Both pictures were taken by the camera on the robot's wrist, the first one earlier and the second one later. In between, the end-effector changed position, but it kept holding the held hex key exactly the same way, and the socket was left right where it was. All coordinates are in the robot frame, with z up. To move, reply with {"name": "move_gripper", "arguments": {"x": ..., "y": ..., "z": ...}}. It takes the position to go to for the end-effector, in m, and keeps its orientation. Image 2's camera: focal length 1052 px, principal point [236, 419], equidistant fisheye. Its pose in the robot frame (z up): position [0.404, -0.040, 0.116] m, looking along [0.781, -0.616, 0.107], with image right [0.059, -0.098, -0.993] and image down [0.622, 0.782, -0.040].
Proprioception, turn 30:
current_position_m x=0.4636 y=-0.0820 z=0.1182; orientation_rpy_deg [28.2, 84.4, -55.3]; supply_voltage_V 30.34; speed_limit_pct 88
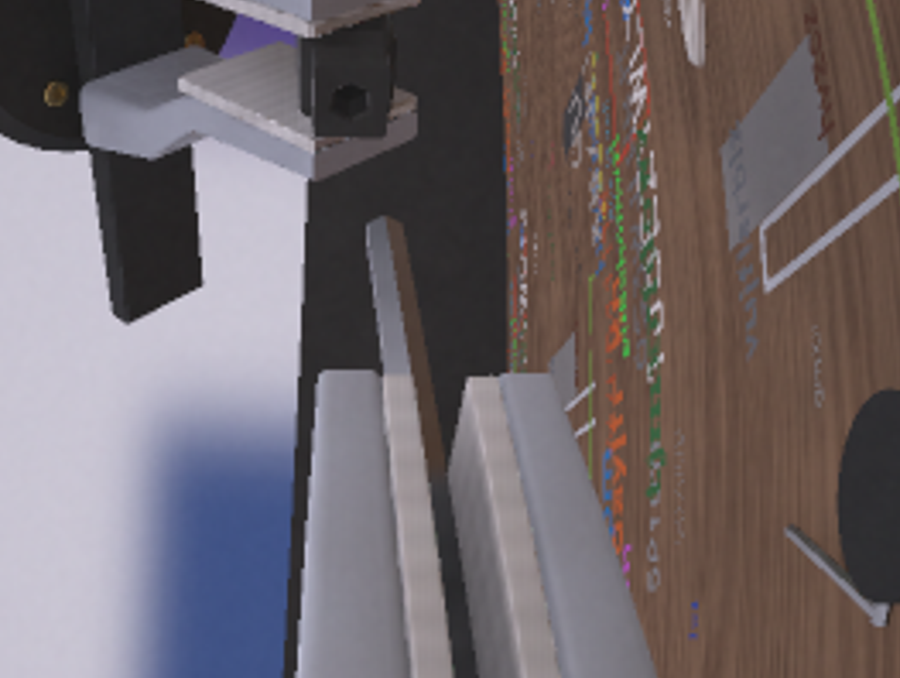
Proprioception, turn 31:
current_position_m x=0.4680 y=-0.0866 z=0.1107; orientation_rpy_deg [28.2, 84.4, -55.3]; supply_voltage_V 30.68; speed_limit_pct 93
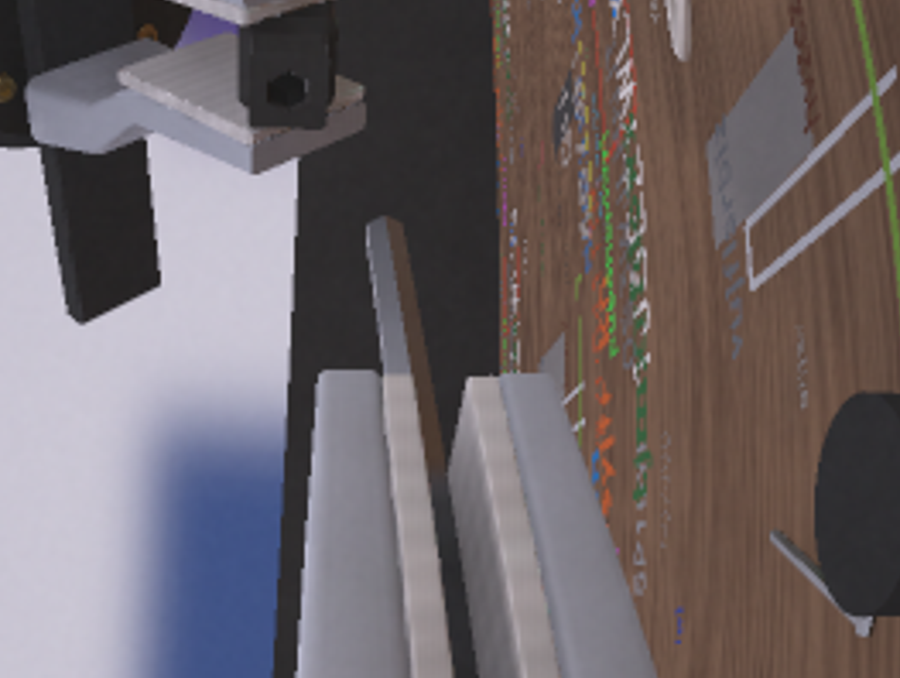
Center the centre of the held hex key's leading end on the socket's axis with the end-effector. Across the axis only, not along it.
{"name": "move_gripper", "arguments": {"x": 0.4655, "y": -0.0861, "z": 0.1196}}

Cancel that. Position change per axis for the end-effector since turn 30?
x=0.0044 y=-0.0046 z=-0.0075
